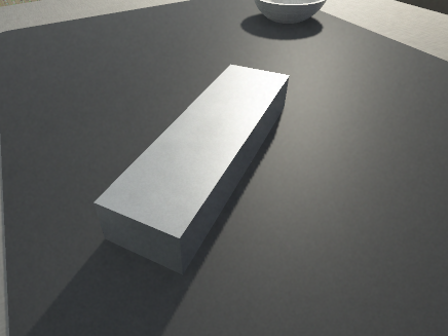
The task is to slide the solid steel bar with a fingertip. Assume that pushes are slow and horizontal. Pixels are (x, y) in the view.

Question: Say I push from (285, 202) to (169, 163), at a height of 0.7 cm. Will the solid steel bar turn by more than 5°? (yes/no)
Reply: yes
